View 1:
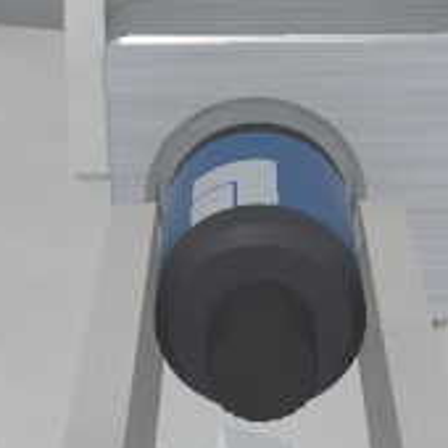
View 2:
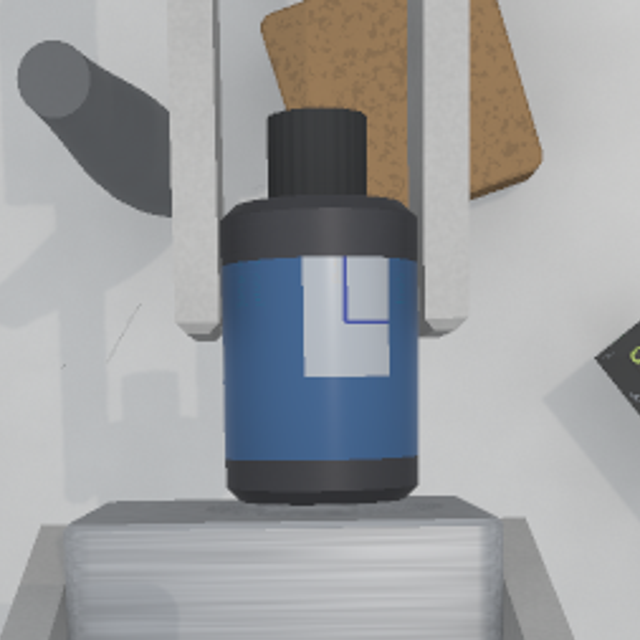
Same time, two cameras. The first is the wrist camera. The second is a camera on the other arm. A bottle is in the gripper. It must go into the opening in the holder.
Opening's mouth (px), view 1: (256, 202)
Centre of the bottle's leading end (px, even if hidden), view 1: (257, 202)
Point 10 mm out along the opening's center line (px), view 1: (256, 229)
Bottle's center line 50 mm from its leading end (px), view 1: (261, 362)
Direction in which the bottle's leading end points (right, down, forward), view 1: [-0.06, -0.45, 0.89]
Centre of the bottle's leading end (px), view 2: (322, 499)
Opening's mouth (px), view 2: (324, 506)
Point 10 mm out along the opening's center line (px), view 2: (323, 437)
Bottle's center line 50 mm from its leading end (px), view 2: (316, 138)
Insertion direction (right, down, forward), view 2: [0.02, 0.99, 0.14]
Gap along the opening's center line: 1.2 mm
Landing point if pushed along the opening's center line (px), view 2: (322, 507)
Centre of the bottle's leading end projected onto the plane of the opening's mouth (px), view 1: (257, 199)
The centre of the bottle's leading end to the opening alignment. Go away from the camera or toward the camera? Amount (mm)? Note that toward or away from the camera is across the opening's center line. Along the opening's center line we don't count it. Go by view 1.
Away, 0.5 mm
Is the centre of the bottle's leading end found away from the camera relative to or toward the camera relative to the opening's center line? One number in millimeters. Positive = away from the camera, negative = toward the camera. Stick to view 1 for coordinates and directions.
-0.5
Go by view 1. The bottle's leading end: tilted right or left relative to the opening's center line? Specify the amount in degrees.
Left, 0.2°
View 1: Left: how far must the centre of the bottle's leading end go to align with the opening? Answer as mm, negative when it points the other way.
0.2
